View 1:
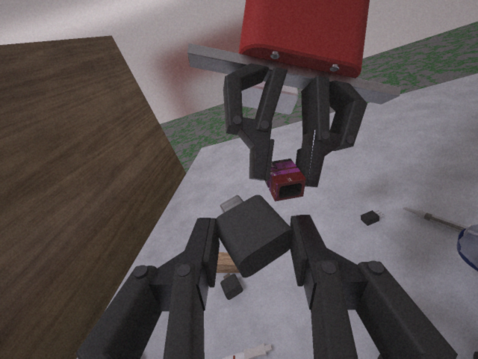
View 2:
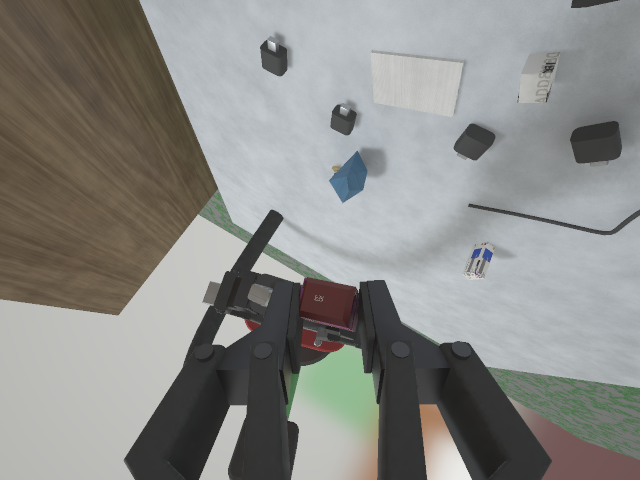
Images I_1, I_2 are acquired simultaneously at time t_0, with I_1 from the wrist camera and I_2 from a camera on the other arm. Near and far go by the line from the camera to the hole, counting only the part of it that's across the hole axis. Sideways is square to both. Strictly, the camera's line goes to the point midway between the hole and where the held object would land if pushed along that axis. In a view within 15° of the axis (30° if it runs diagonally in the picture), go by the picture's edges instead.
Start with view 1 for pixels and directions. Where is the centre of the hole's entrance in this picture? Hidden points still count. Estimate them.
(290, 190)
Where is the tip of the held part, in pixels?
(230, 203)
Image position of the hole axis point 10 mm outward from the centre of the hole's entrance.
(297, 202)
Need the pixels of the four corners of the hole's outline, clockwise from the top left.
(279, 186), (302, 182), (300, 194), (278, 198)
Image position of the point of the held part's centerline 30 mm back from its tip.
(262, 246)
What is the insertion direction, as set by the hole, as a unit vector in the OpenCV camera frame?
[-0.20, -0.57, 0.80]
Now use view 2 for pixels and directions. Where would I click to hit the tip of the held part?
(258, 294)
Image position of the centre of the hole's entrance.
(336, 309)
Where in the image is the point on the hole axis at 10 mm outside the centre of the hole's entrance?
(340, 312)
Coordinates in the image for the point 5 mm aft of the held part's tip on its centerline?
(266, 296)
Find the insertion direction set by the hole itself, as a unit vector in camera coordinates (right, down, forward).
[-0.21, -0.34, -0.92]
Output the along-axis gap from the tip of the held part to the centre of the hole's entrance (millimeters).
2.0 mm
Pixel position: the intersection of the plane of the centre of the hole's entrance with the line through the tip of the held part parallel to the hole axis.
(256, 293)
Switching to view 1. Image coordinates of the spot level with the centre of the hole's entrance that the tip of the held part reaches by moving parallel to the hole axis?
(229, 200)
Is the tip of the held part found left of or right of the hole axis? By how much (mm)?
left, 32.2 mm
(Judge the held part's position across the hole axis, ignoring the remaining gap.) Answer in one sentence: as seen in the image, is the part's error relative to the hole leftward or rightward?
Its error is leftward.
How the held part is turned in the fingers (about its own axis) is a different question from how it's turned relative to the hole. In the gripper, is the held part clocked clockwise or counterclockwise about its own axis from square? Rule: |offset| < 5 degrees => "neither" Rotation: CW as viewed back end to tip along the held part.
counterclockwise
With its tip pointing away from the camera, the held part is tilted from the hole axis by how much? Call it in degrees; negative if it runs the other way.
-10
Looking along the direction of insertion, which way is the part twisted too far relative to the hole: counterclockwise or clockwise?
counterclockwise
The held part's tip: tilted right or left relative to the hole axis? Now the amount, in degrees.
left, 16 degrees
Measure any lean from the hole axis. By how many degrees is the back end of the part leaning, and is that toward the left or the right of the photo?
16°, toward the right.
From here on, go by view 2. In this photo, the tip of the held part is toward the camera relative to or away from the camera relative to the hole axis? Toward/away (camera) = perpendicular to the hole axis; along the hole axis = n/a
away
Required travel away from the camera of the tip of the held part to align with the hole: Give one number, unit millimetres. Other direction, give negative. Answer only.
-32.8
